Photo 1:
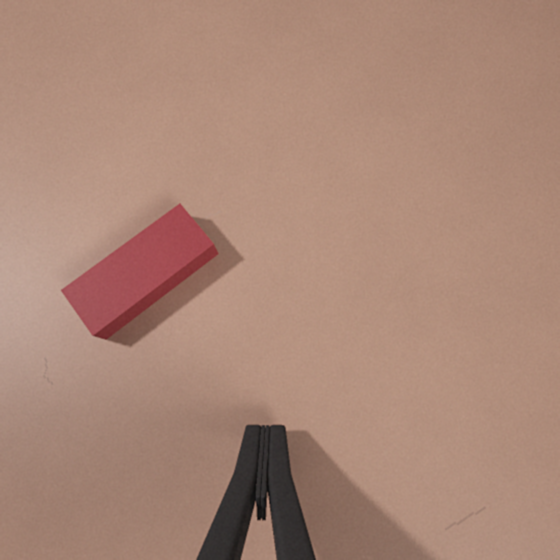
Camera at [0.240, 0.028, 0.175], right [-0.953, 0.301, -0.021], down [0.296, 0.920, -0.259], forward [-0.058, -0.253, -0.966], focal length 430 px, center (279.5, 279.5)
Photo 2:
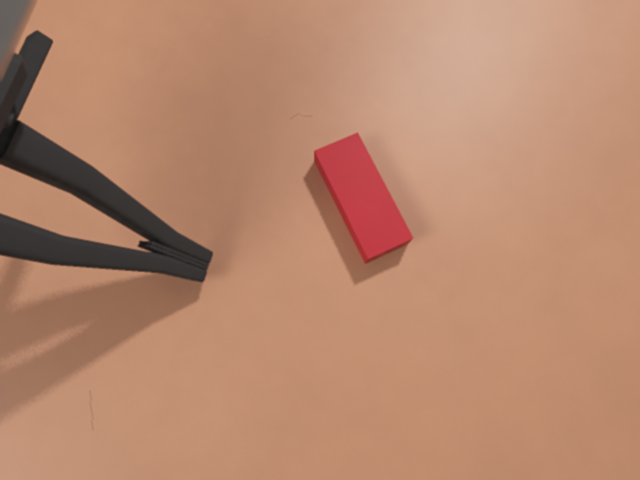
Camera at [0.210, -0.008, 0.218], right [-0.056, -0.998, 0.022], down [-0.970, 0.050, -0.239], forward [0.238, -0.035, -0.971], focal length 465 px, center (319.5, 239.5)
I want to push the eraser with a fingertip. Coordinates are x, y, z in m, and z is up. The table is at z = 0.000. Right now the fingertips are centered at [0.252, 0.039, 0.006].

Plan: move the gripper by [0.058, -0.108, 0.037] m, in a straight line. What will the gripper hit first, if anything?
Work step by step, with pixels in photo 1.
Path of the gripper's tip: [265, 436] to [5, 180]
Height above the table: 0.006 m to 0.043 m
Nothing is in the way.
Answer: Nothing
